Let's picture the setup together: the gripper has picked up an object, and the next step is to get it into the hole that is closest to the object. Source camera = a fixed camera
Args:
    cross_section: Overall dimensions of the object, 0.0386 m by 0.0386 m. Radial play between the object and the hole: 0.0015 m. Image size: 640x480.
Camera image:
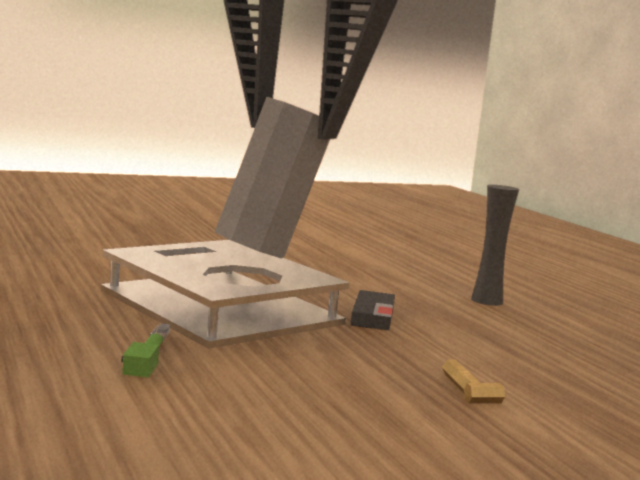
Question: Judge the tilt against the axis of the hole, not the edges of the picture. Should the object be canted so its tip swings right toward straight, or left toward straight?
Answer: Right
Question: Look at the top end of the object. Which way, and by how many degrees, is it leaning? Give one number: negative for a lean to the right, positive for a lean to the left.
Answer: -16°
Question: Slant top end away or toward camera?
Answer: toward
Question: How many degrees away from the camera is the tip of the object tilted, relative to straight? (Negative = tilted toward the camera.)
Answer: -8°
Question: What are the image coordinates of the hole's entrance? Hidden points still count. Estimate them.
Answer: [243, 275]
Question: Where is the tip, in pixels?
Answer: [249, 244]
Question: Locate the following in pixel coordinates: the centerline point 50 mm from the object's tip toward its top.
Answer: [283, 158]
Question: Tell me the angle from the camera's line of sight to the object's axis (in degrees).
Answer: 86°
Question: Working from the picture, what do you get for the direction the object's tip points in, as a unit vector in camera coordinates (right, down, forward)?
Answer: [-0.37, 0.93, 0.04]
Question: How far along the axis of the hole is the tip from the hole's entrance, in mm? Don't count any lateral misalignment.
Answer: 17 mm
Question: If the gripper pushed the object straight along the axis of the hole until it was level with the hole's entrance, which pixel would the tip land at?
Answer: [247, 274]
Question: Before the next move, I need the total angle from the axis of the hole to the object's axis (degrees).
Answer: 18°
